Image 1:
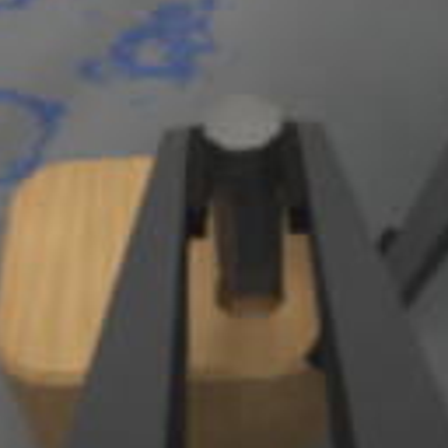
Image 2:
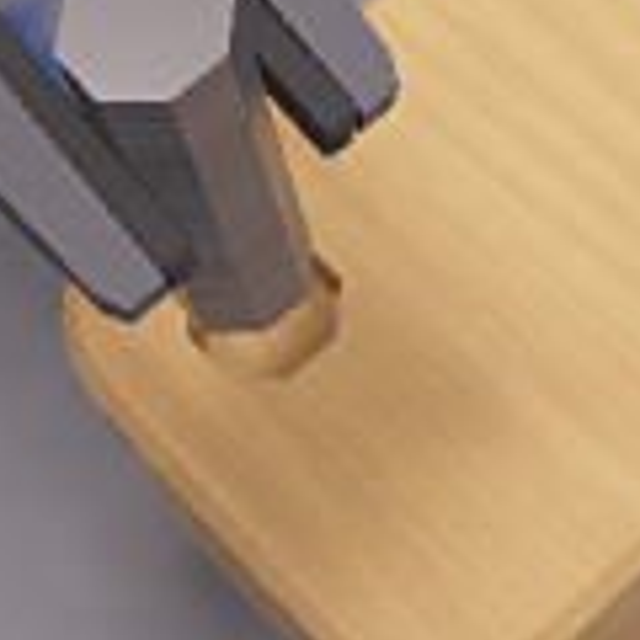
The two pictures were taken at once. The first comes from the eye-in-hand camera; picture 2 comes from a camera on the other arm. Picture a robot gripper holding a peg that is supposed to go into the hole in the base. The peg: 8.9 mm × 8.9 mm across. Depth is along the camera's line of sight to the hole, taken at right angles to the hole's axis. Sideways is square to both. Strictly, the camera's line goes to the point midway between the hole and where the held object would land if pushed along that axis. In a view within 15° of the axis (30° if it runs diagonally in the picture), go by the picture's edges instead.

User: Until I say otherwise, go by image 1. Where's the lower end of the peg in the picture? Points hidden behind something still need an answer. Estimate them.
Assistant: (251, 269)
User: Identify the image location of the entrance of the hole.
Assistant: (250, 292)
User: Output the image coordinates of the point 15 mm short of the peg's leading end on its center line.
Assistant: (246, 197)
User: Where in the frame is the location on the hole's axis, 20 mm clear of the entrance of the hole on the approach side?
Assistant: (245, 201)
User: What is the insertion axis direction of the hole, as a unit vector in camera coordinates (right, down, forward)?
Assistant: [0.02, 0.72, 0.70]
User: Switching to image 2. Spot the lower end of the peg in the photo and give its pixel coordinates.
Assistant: (240, 268)
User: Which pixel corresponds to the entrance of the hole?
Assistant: (263, 306)
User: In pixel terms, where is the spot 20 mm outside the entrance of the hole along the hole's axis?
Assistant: (204, 161)
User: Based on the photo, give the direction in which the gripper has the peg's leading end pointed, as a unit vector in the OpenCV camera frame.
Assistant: [-0.01, 0.52, 0.85]
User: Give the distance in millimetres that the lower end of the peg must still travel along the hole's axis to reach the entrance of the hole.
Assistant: 6.0 mm
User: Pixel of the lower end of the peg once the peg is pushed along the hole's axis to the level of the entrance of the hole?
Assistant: (256, 307)
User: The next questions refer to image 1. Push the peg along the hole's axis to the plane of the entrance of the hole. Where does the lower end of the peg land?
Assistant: (252, 294)
